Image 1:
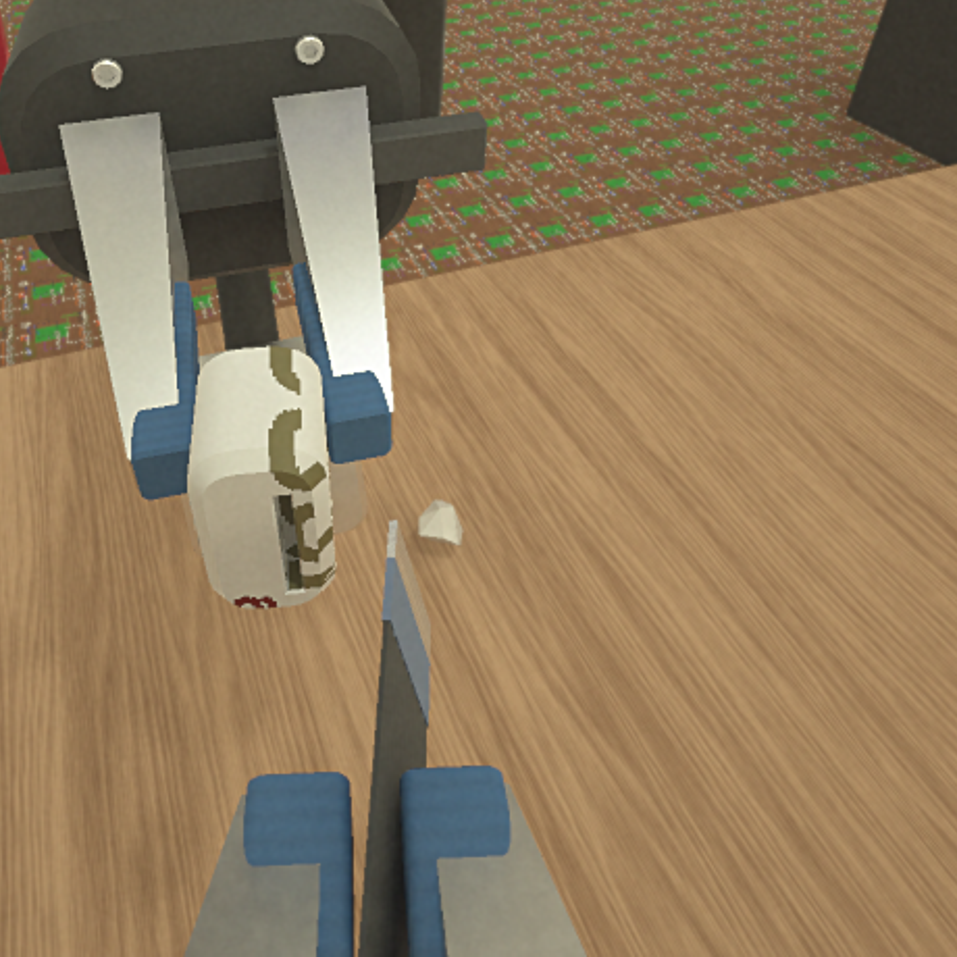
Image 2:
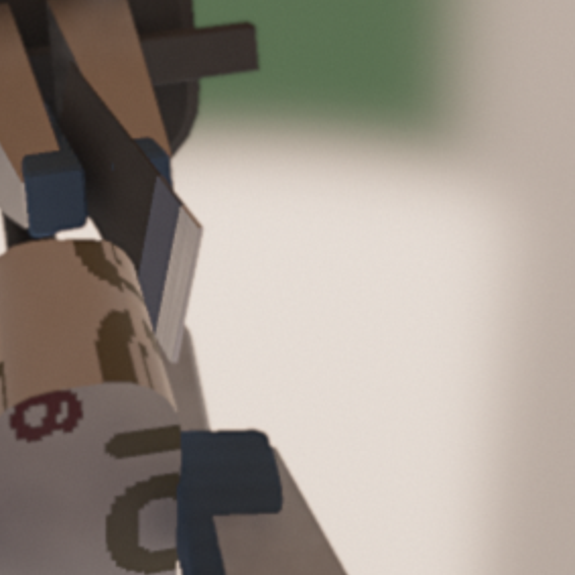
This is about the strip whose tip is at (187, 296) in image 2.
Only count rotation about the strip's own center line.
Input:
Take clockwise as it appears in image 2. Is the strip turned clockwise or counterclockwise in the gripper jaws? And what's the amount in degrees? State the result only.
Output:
clockwise, 12.0°
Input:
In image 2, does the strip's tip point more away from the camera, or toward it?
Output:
toward
